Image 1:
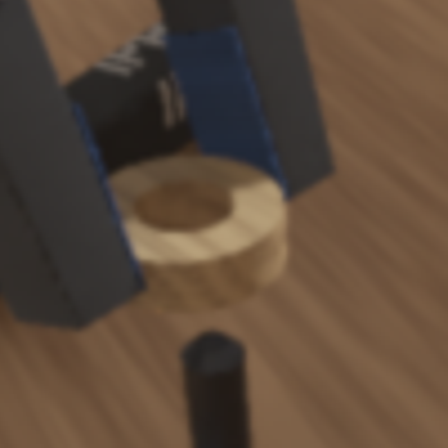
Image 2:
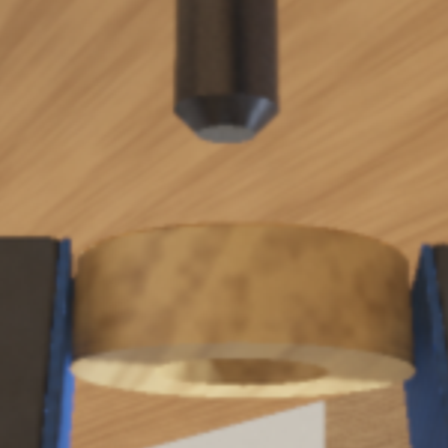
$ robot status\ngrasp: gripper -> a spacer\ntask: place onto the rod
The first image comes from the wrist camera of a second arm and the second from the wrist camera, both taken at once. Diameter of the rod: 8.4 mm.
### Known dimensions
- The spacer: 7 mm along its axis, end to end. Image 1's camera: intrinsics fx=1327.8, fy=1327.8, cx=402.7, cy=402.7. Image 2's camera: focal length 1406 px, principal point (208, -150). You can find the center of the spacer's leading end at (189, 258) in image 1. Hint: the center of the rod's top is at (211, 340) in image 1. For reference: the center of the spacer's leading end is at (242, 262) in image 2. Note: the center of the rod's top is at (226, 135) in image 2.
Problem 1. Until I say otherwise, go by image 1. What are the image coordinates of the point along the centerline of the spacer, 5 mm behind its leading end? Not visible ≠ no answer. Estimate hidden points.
(186, 223)
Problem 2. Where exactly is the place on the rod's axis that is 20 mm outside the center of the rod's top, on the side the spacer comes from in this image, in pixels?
(198, 204)
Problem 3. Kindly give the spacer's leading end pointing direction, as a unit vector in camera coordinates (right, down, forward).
[-0.02, 0.76, 0.65]
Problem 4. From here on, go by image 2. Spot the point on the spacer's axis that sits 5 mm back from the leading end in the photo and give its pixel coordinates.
(242, 335)
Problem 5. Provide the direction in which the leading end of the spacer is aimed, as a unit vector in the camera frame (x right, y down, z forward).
[0.01, -0.88, 0.48]
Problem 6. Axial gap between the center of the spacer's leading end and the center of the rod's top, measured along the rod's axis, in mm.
10 mm
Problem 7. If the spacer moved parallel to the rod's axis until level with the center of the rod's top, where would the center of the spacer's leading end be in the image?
(241, 120)
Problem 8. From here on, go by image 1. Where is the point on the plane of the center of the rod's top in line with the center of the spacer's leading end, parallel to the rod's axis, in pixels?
(196, 326)
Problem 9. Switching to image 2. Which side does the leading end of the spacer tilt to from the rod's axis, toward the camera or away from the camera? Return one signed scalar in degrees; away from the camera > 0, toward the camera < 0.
0
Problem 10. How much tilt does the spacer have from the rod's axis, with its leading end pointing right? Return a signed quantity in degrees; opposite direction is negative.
0
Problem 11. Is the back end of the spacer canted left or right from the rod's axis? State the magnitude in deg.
0 deg
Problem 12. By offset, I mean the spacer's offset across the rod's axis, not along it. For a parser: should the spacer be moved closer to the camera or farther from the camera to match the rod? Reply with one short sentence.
It should be moved farther from the camera.
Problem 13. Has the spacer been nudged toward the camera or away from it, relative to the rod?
Toward it
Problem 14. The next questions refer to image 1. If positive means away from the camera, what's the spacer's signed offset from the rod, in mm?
+3 mm
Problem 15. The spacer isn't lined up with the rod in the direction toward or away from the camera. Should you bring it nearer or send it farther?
Nearer
